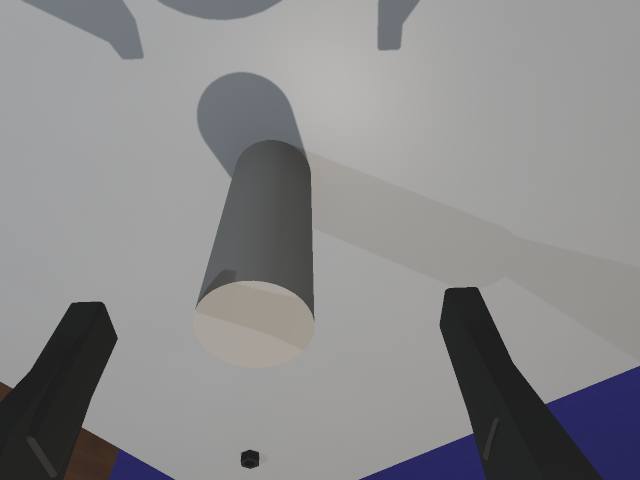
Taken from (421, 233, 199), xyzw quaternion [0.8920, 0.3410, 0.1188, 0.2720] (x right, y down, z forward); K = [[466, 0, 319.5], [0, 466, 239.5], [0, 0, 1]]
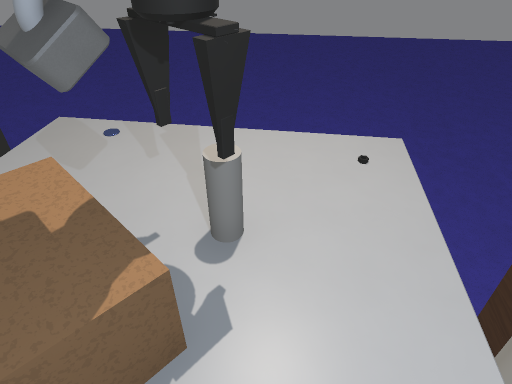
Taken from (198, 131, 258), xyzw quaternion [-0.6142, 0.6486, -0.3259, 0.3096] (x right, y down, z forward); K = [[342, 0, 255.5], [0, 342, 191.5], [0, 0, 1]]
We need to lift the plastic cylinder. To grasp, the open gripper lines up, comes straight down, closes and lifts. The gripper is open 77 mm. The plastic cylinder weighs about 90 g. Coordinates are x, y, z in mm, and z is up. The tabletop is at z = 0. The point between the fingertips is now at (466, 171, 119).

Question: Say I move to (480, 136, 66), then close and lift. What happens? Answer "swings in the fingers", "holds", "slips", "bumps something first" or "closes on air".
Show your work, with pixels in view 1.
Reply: Open fingertips: (148, 288) and (356, 280)
Their height above the table: 66 mm
Way in: clear.
The fingers overlap it by 34 mm from their tips.
Width at the pads: 34 mm
Once gripped, the pads press on it about 15° from head-on.
Weight: about 90 g
Center of mass: (265, 234), 12 mm horizontally from the middle of where it's gripped
The pads can hold that.
Answer: holds
